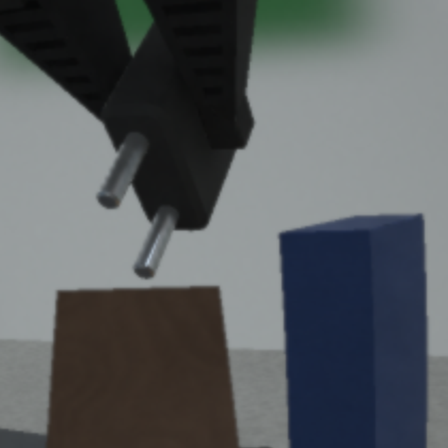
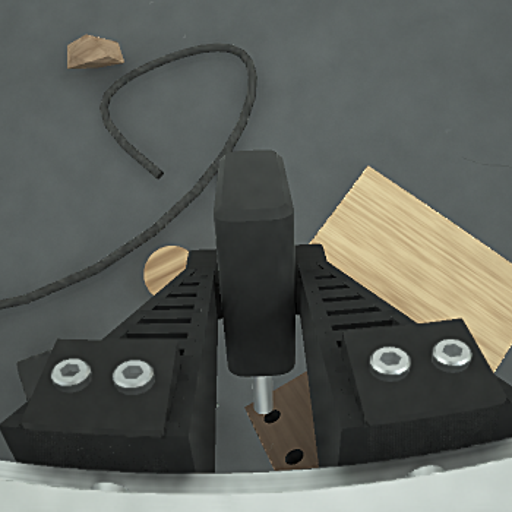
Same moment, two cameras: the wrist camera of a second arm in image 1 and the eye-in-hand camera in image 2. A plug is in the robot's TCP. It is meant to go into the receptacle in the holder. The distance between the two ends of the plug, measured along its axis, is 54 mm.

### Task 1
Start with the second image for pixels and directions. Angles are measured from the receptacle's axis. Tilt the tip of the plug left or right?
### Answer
Right
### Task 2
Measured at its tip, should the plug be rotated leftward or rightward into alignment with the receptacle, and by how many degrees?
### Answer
Rightward, 20°
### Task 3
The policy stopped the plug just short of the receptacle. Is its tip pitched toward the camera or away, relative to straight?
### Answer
Its tip is pitched away from the camera.
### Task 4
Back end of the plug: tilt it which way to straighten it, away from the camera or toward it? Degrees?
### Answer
Away from the camera, 12°
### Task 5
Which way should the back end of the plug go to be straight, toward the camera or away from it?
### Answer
Away from the camera, by 12°.
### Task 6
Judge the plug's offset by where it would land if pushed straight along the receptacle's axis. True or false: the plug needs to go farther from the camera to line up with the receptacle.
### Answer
True
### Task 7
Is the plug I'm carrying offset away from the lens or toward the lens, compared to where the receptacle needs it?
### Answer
It's offset toward the lens.
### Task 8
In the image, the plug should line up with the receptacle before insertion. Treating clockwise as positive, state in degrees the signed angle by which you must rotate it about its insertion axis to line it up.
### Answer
-17°
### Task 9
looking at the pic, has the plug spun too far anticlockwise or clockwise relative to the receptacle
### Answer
clockwise
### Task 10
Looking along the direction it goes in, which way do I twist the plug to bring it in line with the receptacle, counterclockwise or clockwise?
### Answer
Twist it 17° counterclockwise.
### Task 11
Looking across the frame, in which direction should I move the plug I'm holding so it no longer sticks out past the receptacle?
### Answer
To the left.
